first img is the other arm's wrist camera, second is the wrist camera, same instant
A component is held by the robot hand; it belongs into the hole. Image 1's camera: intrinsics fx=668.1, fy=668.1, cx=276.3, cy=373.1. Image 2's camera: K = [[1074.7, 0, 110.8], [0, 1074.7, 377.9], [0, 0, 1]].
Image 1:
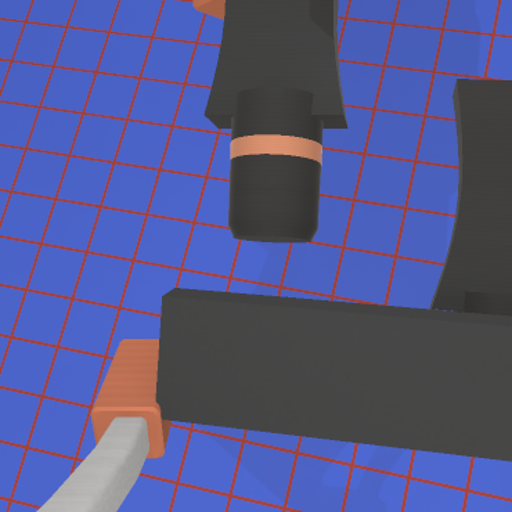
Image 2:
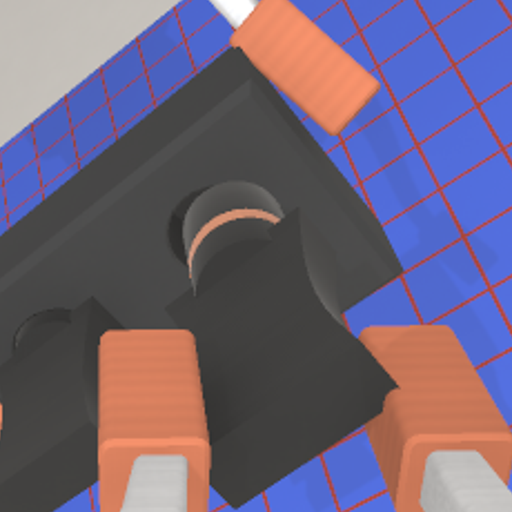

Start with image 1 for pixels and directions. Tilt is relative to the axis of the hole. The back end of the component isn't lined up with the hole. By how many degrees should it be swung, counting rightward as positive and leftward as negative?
+2°
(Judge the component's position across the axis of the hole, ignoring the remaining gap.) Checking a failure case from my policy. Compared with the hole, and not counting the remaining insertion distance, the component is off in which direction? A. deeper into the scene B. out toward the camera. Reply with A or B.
B
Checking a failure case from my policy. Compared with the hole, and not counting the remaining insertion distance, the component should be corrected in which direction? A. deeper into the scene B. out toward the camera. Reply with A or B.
A
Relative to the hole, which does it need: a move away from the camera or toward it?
away
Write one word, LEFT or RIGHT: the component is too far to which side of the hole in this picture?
LEFT
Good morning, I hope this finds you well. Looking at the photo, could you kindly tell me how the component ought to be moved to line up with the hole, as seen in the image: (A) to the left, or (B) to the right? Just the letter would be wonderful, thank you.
B
